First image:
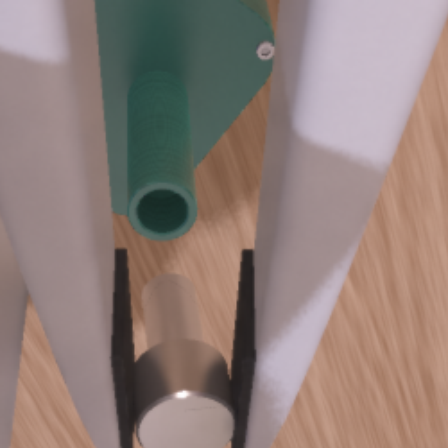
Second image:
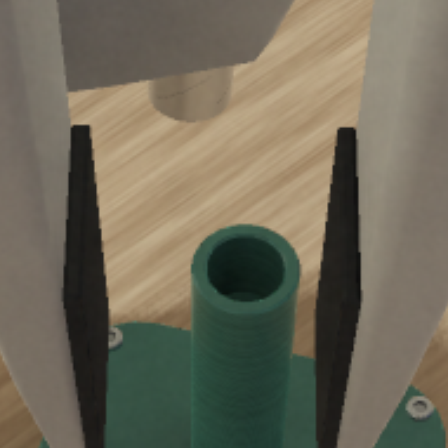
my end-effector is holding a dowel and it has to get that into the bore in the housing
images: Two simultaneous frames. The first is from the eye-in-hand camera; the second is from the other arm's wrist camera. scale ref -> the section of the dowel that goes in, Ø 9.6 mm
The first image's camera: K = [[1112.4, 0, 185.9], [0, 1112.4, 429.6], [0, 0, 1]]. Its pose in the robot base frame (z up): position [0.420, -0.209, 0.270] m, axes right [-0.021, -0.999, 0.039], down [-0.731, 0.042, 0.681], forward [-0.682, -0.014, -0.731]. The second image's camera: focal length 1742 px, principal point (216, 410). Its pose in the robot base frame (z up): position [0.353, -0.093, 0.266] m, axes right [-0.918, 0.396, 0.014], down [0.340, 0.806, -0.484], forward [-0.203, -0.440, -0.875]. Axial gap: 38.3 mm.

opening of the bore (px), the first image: (162, 212)
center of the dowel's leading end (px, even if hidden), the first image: (168, 289)
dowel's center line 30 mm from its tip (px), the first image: (184, 411)
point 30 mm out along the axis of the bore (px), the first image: (166, 298)
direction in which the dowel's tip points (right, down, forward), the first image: [-0.10, -0.73, 0.68]
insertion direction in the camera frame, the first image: [-0.04, -0.68, 0.73]
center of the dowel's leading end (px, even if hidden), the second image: (189, 99)
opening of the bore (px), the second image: (245, 267)
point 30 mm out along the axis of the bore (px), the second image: (253, 126)
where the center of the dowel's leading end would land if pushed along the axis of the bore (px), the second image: (189, 284)
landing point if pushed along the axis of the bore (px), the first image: (163, 177)

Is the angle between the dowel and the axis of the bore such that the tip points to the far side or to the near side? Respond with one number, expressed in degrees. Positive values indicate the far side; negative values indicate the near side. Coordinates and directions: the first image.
-4.0

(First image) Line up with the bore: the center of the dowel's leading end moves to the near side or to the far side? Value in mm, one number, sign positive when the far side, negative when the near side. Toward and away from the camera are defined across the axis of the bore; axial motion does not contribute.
8

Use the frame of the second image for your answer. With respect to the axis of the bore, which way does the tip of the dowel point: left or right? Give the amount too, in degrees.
left, 2.3 degrees
